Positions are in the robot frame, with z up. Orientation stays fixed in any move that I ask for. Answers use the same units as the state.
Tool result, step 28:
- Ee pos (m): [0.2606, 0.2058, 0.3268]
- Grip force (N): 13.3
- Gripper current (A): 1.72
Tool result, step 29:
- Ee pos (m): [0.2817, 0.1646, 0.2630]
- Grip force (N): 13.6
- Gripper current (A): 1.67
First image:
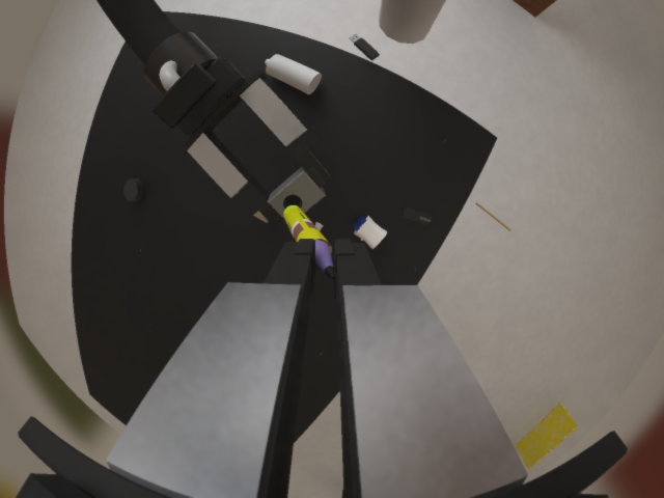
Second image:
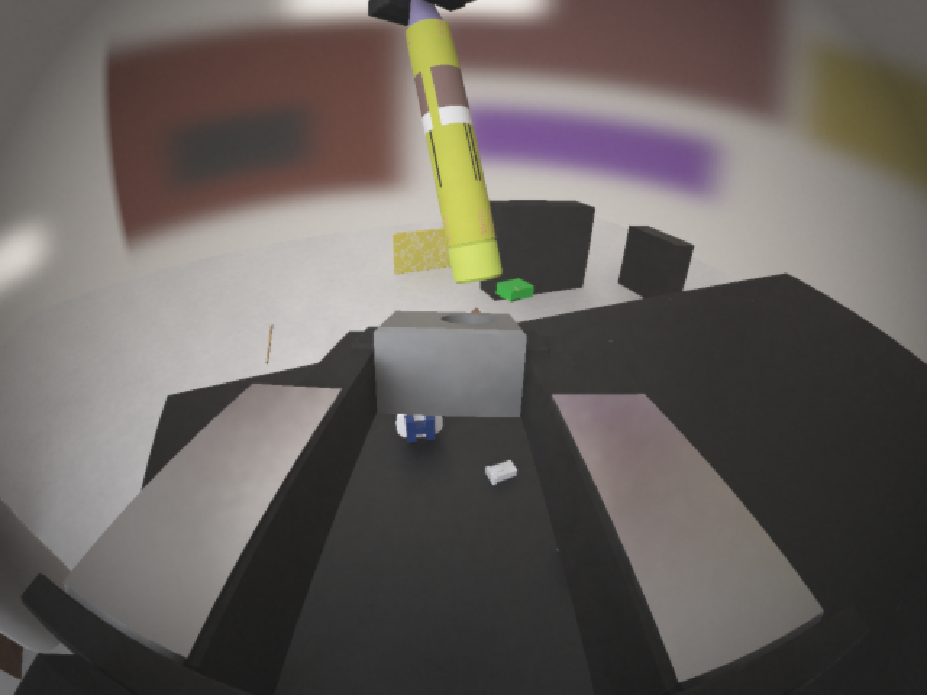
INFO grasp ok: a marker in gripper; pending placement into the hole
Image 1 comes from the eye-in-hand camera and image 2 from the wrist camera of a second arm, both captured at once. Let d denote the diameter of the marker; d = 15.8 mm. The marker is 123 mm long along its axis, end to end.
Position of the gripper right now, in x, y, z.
[0.2817, 0.1646, 0.2630]
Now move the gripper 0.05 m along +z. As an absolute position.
[0.2817, 0.1646, 0.3130]
